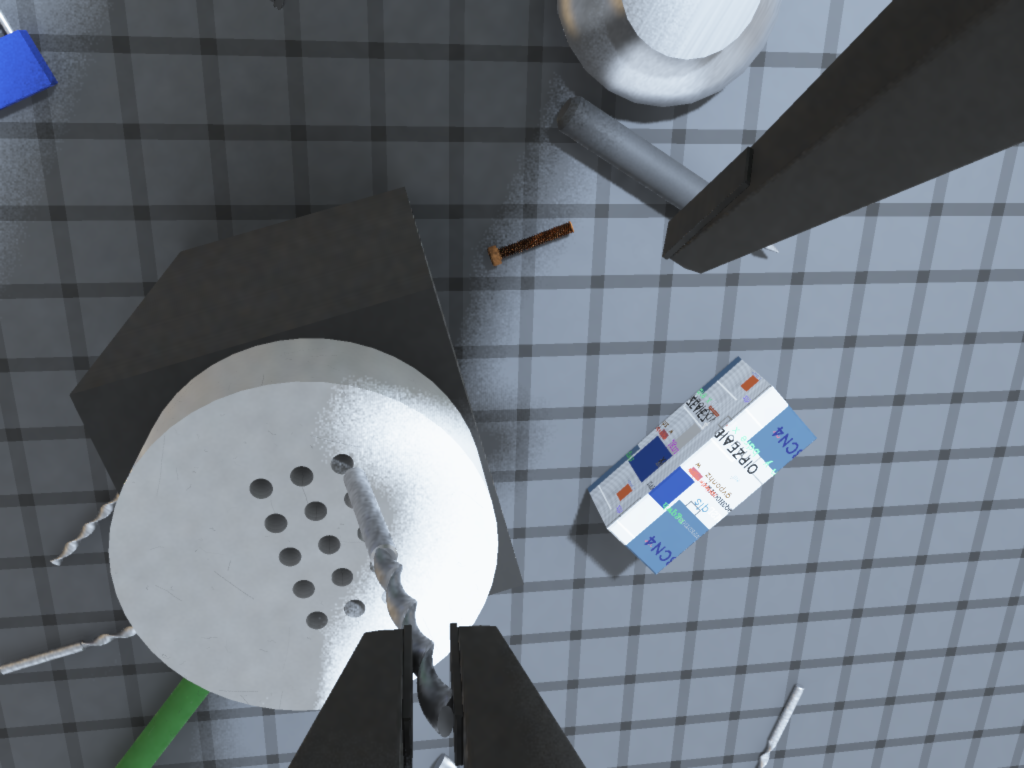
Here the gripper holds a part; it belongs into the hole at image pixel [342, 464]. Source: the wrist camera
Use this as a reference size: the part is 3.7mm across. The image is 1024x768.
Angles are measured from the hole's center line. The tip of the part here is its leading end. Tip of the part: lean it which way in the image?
Right

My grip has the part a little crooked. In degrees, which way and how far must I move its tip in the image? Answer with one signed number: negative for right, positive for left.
-8°

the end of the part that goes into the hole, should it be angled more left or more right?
right

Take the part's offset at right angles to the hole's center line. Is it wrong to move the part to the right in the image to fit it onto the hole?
Yes

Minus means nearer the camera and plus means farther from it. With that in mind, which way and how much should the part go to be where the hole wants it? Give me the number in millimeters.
+2.9 mm

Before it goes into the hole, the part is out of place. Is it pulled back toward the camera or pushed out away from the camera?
Pulled back

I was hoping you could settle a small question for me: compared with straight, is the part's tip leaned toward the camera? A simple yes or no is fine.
No

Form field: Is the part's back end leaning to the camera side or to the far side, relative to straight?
The back end leans 5° to the camera side.
